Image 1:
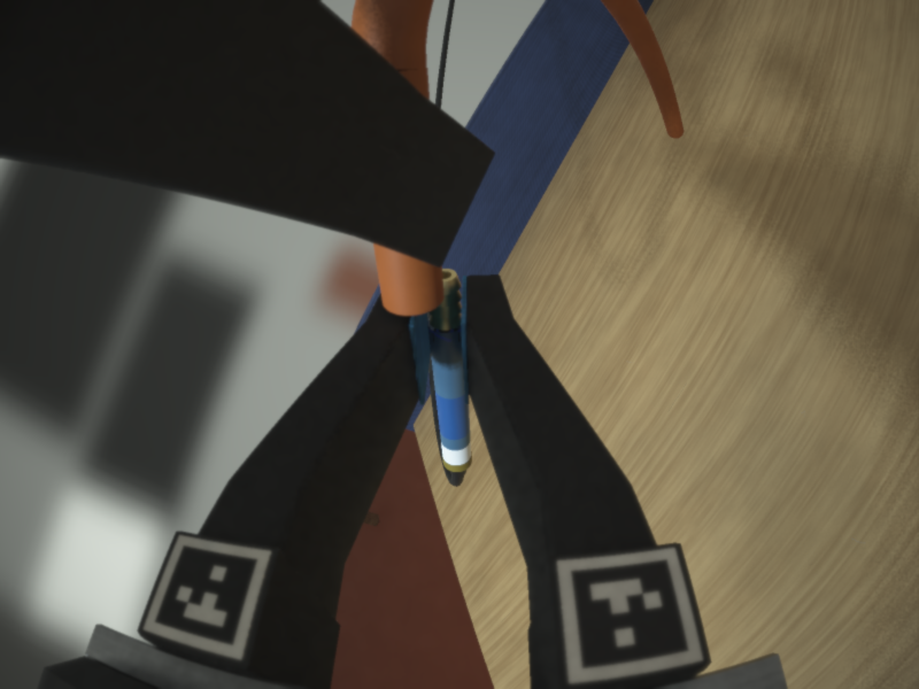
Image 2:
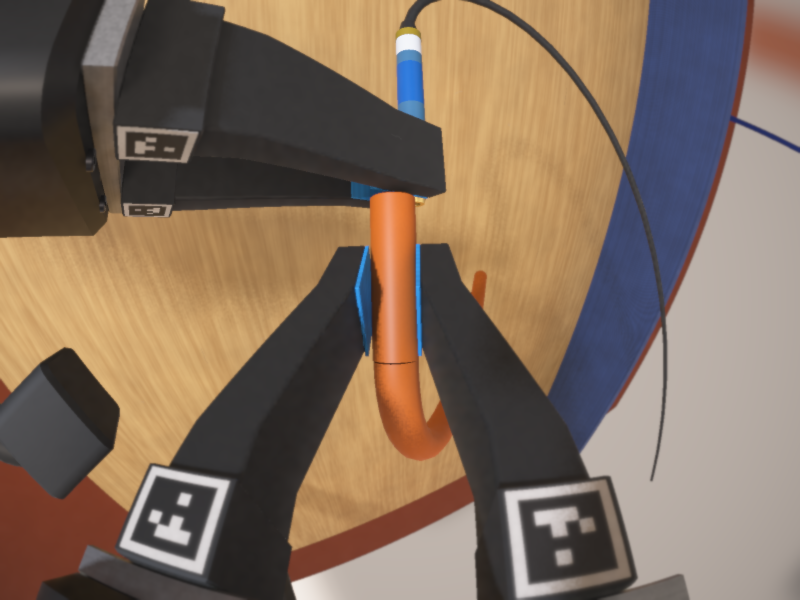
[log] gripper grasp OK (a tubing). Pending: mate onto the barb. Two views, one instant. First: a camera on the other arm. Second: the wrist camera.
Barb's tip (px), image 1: [442, 274]
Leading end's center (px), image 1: [413, 299]
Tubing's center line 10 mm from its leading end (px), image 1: [408, 259]
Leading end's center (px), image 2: [392, 198]
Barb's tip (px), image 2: [414, 204]
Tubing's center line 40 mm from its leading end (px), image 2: [395, 327]
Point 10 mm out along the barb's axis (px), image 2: [414, 232]
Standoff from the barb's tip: 0.15 cm
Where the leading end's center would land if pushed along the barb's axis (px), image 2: [392, 193]
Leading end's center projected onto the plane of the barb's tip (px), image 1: [414, 304]
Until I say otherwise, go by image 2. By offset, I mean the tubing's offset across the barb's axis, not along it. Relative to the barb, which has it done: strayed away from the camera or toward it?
toward
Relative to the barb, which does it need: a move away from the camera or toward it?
away
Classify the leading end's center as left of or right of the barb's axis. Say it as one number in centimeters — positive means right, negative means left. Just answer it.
-0.70
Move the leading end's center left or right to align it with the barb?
Right
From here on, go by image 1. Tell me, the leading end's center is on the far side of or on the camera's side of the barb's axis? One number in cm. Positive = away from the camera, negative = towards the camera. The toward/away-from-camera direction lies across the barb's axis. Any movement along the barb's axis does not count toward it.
-1.29
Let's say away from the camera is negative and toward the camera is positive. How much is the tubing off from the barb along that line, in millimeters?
+12.9 mm
